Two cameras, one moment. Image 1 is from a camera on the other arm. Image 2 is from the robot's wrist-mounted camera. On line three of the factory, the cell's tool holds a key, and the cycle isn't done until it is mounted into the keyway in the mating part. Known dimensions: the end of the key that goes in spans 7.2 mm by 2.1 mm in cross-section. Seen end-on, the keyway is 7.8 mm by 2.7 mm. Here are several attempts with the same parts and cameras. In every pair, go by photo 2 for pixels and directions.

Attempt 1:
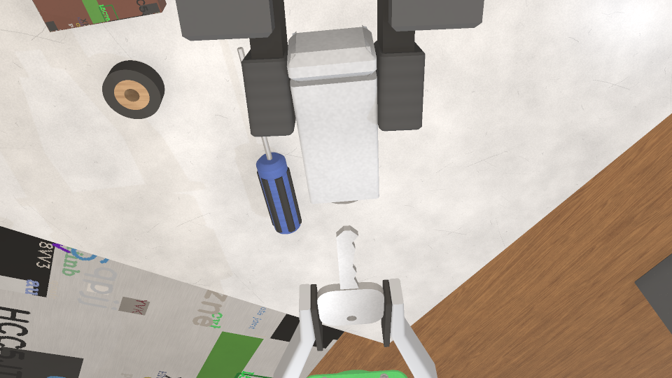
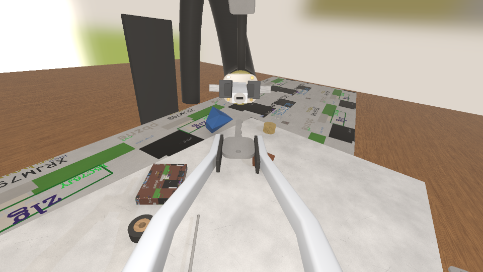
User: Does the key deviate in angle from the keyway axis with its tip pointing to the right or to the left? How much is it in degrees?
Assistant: 2° right
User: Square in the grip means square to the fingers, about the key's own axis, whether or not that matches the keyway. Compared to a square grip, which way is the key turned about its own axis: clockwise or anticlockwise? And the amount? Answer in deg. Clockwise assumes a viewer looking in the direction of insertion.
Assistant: 0°
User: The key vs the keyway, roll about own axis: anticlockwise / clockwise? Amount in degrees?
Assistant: 0°
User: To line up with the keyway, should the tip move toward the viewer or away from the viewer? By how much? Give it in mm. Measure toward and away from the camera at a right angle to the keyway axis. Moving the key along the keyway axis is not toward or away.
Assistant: 11.1 mm toward
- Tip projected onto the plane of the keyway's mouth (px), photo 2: x=239, y=107
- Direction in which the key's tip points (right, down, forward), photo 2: [0.01, -0.54, 0.84]

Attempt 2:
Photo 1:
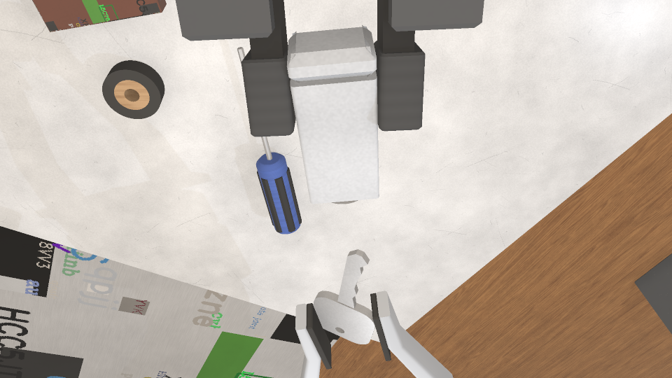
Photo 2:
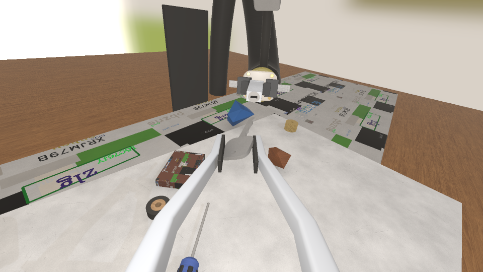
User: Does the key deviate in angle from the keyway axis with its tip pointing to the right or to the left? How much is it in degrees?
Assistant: 10° right
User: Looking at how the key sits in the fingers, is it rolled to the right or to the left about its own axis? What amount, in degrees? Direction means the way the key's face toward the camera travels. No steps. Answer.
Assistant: 26° left
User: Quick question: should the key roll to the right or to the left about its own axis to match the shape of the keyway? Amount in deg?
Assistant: 25° right
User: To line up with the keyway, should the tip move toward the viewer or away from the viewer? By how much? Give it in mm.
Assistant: 5.4 mm toward
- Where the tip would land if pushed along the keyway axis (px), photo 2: x=256, y=102
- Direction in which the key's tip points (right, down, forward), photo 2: [0.32, -0.59, 0.74]

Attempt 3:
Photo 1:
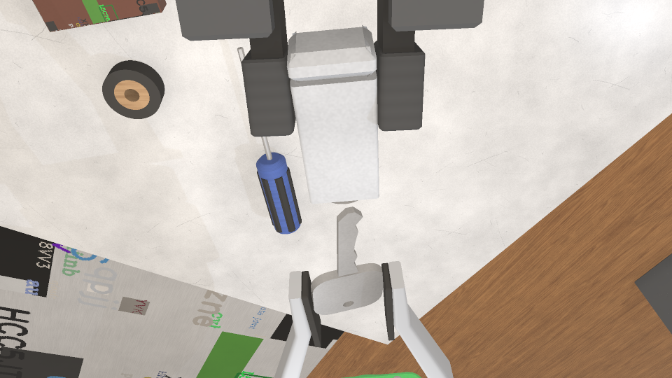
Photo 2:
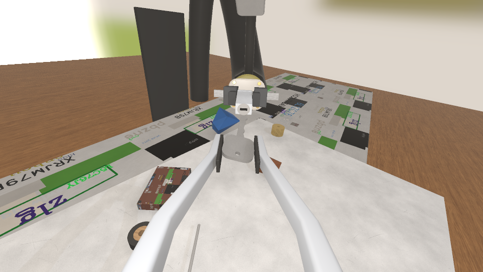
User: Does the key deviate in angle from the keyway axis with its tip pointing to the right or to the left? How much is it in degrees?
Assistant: 4° right
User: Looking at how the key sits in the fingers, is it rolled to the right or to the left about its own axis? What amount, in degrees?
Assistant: 11° right
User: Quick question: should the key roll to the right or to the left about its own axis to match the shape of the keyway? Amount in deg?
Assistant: 12° left
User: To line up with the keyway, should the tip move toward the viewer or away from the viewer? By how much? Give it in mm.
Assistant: 1.9 mm toward
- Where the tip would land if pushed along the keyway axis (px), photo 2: x=244, y=111
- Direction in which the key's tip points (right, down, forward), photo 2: [0.11, -0.63, 0.77]
